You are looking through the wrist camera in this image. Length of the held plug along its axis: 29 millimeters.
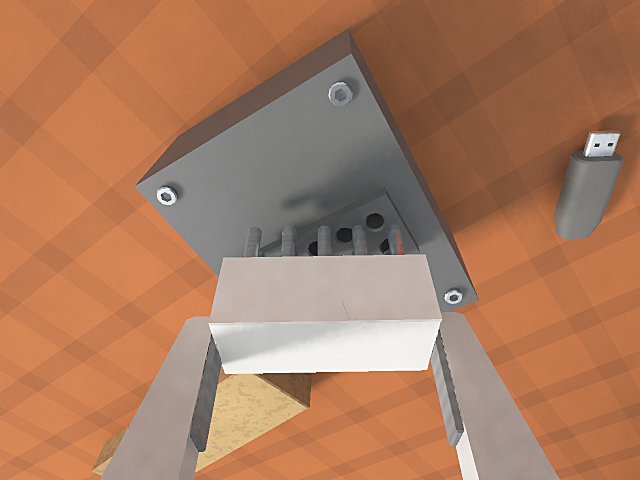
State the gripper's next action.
Tilt the held plug's rear end 3° left and 9° towards the camera, pivoting on its leading end. Turn it 30° counterclockwise, as seen from its rear end. Shift the held plug 7 mm away from the camera. Then guide it straight in.
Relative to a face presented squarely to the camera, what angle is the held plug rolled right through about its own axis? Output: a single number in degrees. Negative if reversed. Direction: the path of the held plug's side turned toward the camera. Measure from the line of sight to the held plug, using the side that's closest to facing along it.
0
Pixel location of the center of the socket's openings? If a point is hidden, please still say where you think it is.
x=325, y=261
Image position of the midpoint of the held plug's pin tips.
x=324, y=243
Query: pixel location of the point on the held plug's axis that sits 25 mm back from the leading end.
x=325, y=331
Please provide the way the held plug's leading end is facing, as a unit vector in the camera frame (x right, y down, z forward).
[-0.02, -0.68, 0.73]
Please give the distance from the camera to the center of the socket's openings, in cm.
10.7 cm
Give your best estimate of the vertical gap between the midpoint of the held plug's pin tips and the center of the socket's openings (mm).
2 mm
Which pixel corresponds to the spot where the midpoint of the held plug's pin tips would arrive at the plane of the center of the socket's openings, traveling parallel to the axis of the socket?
x=324, y=239
